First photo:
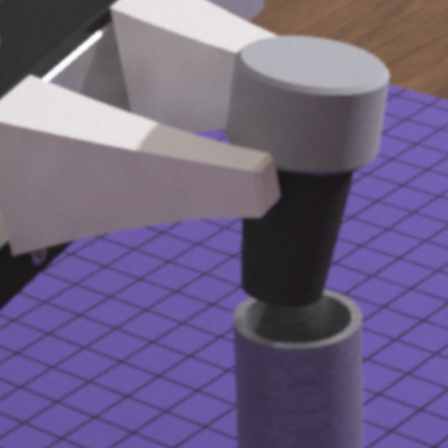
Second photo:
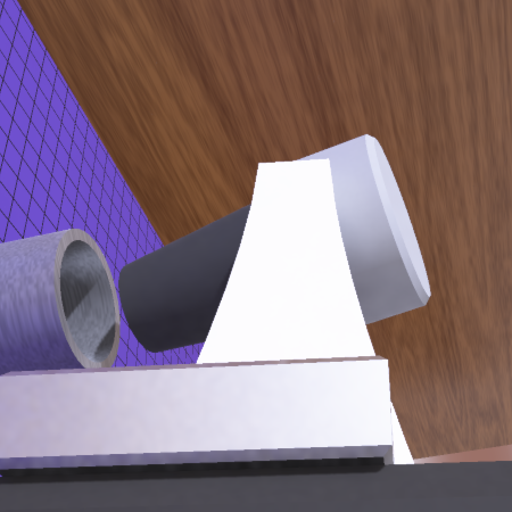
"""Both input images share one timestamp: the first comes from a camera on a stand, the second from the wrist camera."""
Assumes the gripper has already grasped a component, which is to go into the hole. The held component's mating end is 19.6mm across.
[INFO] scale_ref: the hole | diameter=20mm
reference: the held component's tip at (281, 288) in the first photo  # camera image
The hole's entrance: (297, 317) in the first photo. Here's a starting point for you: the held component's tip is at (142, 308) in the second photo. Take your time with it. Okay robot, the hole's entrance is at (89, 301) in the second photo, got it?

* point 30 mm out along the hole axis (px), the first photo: (294, 171)
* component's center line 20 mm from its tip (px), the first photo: (295, 189)
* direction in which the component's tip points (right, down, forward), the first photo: [-0.08, 0.91, 0.41]
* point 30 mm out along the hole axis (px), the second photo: (269, 266)
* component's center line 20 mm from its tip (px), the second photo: (254, 269)
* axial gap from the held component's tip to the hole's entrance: 7.5 mm
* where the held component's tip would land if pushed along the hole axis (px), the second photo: (99, 316)
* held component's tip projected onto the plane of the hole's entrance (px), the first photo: (282, 324)

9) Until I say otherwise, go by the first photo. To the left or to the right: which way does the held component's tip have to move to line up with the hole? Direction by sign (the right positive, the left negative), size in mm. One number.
2.7

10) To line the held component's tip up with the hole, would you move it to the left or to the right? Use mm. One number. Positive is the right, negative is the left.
2.7

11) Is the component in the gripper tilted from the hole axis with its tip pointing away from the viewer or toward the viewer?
toward

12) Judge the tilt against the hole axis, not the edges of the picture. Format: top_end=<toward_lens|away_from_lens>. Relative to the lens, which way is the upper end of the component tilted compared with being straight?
top_end=away_from_lens

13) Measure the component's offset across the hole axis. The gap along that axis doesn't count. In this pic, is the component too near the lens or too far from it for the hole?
Too near

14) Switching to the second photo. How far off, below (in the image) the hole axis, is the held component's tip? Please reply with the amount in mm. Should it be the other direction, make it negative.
2.8

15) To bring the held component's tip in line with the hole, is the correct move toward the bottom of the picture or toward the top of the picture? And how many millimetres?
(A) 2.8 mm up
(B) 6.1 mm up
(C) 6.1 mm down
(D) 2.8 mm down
A
